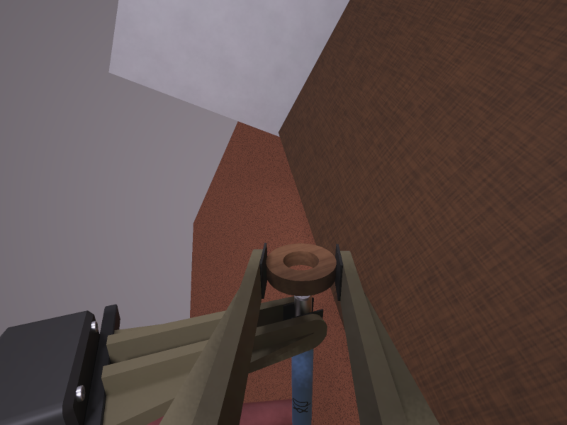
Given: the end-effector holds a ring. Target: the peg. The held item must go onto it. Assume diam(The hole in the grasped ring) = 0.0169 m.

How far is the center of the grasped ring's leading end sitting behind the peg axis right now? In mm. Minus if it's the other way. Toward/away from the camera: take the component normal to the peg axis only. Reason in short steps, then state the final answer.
Leading end at (300, 274), peg at (303, 293)
Gap along the axis ≈ 13.7 mm
Pushed straight on, it lands at (300, 297)
Its miss has a component of 3.7 px toward the viewer
Scale that way ≈ 1.29 px/mm
Offset = 3.7 / 1.29 = 2.9 mm
So: -2.9
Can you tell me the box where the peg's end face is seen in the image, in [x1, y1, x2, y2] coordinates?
[295, 289, 310, 298]
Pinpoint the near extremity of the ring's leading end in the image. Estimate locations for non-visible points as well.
(300, 296)
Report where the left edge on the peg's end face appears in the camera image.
(295, 293)
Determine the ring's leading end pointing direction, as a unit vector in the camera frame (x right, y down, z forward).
[0.02, 0.92, 0.39]
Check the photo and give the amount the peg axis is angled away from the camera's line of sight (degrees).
52°
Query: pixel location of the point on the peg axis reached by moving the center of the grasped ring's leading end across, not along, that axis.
(303, 271)
